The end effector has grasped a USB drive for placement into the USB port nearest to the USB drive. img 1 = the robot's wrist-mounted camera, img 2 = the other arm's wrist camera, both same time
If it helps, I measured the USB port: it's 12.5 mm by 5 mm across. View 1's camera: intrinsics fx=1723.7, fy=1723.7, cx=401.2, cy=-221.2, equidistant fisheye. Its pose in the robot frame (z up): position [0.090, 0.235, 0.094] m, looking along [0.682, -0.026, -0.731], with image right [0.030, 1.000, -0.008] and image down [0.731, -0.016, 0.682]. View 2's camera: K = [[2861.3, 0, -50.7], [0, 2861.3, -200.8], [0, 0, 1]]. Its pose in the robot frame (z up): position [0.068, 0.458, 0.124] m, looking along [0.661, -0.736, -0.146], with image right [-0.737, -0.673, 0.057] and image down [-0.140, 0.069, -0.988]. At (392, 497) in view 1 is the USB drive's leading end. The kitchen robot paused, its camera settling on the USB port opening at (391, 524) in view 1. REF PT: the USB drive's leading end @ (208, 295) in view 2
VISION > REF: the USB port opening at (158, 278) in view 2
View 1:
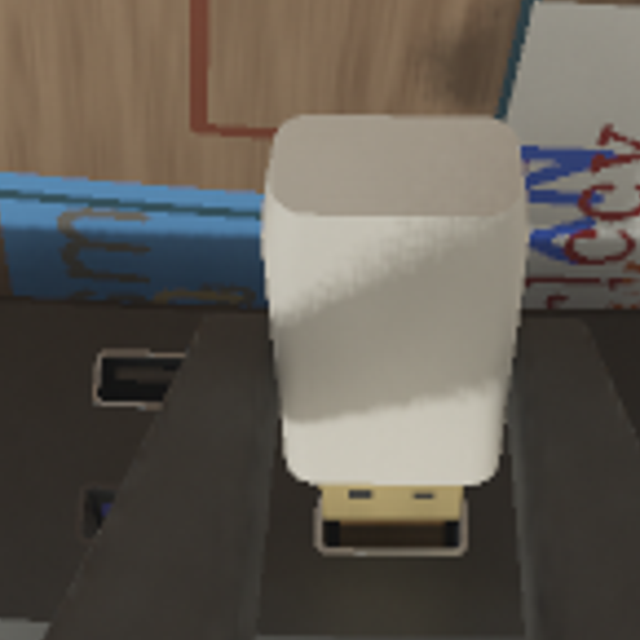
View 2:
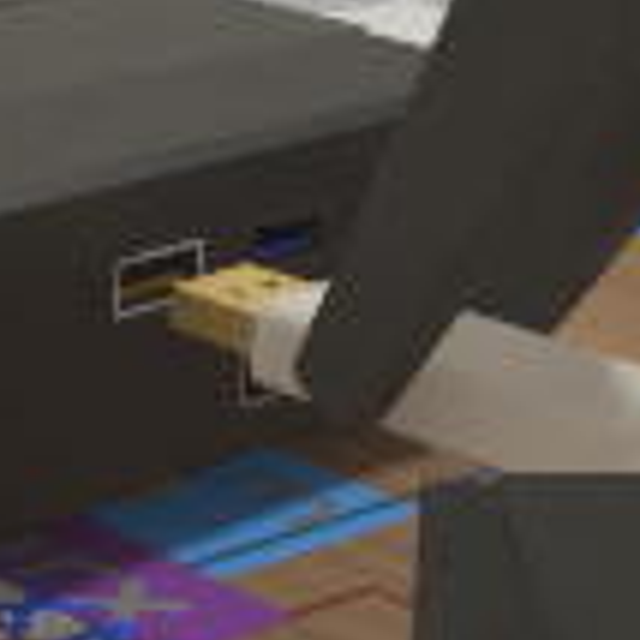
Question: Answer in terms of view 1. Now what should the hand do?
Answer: It's lined up and straight, so push it straight in.
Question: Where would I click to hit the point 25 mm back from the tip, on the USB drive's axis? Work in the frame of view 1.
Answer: (393, 369)
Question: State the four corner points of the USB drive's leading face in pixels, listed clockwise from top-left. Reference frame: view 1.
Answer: (324, 473), (460, 474), (460, 520), (322, 518)
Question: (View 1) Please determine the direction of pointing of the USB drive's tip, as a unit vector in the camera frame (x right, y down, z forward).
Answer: [-0.01, 0.73, 0.68]
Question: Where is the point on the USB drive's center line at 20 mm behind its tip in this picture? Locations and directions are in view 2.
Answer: (368, 349)
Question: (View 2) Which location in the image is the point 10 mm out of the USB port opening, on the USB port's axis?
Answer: (234, 304)
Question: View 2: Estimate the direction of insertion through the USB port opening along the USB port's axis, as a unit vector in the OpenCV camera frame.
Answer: [-0.71, -0.14, 0.69]
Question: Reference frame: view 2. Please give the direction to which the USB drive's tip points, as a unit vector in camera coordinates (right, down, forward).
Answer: [-0.71, -0.14, 0.69]
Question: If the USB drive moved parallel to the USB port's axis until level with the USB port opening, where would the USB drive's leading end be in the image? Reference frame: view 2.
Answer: (158, 278)
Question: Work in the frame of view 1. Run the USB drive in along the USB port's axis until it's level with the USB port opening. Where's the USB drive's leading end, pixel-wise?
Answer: (391, 524)
